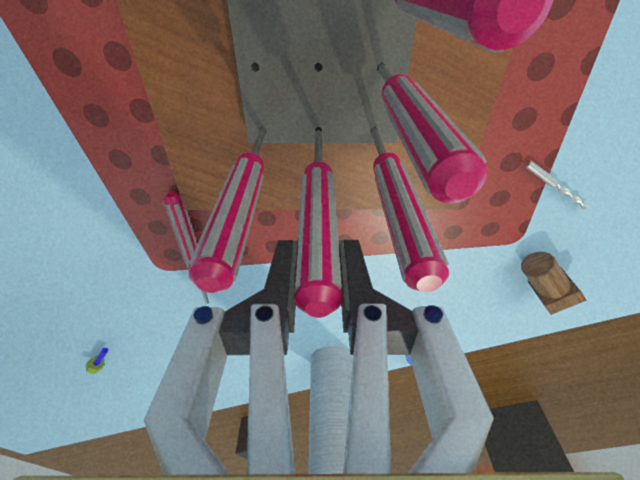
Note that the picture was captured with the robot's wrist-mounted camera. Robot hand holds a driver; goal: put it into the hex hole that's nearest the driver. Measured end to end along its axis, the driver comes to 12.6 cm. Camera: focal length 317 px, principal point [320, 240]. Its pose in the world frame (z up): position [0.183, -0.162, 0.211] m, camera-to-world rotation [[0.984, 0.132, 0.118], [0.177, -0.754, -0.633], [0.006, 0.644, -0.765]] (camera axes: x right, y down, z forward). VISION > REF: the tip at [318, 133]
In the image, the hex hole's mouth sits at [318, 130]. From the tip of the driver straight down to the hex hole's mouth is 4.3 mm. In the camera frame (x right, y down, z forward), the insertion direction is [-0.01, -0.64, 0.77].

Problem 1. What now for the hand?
It's lined up and straight, so guide it straight in.
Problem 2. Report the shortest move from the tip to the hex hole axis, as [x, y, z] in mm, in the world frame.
[0.0, 0.0, 0.0]
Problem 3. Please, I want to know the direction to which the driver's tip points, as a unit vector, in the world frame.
[0.00, 0.00, -1.00]
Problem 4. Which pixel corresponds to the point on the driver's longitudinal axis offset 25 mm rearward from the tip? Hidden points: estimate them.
[318, 151]
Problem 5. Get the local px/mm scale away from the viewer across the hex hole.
1.7
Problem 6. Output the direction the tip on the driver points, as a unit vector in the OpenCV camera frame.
[0.00, -0.64, 0.77]
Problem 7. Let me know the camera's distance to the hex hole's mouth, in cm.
19.9 cm
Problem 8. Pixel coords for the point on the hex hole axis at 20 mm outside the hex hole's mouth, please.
[318, 144]
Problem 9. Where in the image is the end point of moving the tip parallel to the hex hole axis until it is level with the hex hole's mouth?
[318, 130]
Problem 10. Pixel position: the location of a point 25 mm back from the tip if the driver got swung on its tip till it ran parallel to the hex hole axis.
[318, 151]
